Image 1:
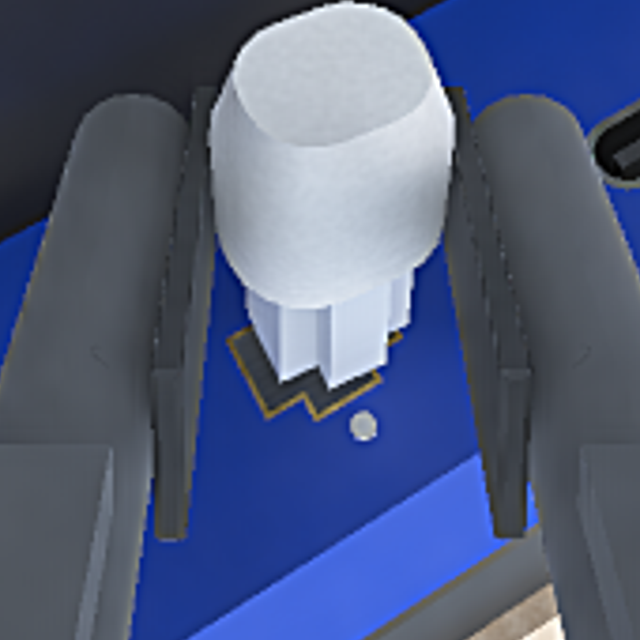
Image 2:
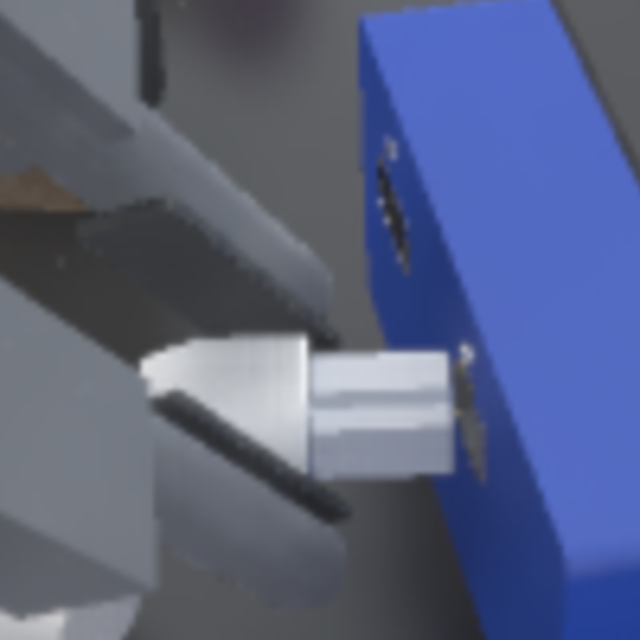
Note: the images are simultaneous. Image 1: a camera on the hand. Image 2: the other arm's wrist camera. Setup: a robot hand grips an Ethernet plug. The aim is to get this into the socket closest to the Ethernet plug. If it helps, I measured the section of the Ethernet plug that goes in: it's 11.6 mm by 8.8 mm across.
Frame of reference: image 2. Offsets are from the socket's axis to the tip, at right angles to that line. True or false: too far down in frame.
False

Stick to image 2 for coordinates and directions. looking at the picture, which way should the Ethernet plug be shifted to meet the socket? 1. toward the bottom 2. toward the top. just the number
1

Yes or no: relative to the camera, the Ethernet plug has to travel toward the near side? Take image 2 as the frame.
Yes

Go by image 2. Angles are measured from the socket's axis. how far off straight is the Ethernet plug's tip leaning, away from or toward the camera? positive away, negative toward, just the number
-7°

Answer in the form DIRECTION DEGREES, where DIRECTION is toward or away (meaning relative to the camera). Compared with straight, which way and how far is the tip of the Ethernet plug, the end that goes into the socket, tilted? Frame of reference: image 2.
toward 7

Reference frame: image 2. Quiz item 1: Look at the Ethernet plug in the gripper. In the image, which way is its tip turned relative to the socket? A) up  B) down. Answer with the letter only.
B

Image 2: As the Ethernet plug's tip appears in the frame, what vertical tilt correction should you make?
Tip tilted up
